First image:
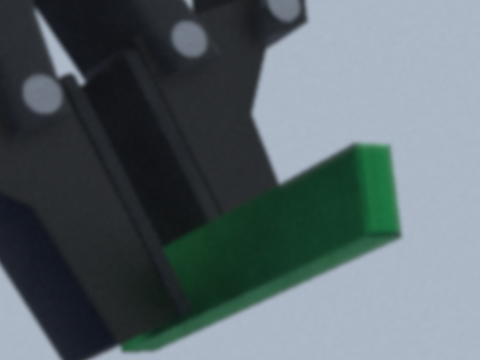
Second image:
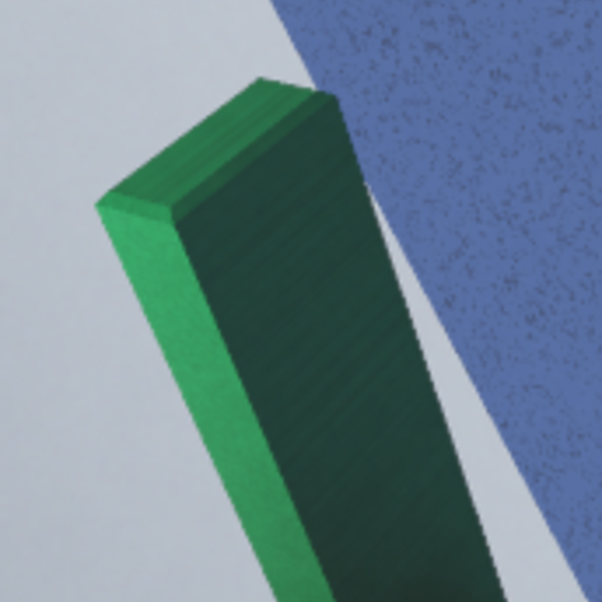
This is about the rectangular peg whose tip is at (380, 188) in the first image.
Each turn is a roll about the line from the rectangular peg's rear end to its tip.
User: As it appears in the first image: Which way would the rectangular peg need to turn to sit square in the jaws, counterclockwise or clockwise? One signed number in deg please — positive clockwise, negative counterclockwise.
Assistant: -23.7

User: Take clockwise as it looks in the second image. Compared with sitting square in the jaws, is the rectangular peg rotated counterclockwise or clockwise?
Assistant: Clockwise

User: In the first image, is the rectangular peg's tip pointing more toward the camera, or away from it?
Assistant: Toward

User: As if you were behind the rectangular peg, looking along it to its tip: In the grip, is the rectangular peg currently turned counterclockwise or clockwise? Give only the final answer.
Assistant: Counterclockwise
